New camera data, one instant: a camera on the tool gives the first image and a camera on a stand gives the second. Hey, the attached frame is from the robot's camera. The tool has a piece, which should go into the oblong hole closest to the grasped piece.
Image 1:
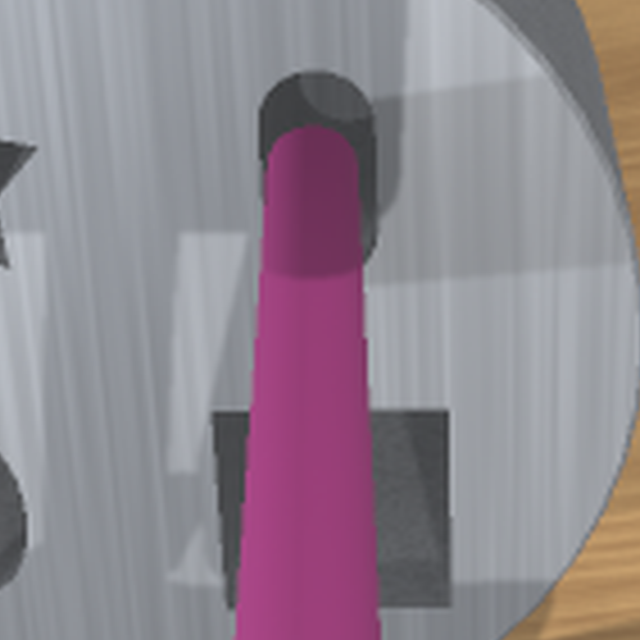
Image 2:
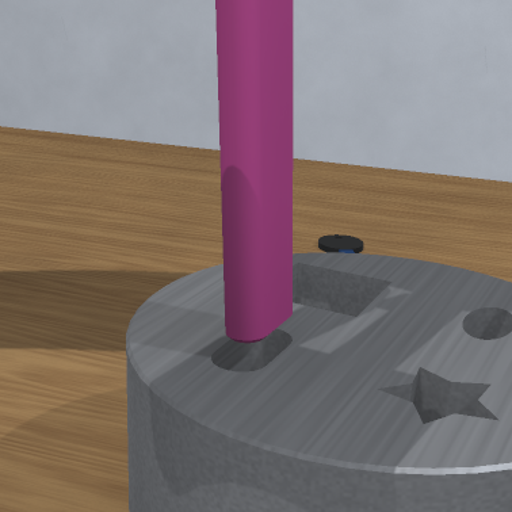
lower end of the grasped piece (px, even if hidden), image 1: (315, 216)
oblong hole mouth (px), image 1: (318, 178)
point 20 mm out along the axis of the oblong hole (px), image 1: (306, 249)
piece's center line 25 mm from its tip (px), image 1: (314, 314)
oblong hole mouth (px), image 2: (252, 348)
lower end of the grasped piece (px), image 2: (259, 326)
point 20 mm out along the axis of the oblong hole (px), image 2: (256, 269)
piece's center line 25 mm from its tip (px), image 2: (258, 224)
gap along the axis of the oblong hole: 5 mm
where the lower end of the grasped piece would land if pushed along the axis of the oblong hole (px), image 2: (259, 343)
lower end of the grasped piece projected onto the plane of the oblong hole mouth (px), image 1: (317, 201)
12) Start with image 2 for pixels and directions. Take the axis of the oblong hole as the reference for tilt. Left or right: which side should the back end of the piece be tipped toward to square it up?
Right
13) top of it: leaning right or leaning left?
left
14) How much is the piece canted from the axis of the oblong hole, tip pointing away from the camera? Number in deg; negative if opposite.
-2
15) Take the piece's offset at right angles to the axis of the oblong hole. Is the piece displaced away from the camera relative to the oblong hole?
Yes
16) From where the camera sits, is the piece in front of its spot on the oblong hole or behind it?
behind
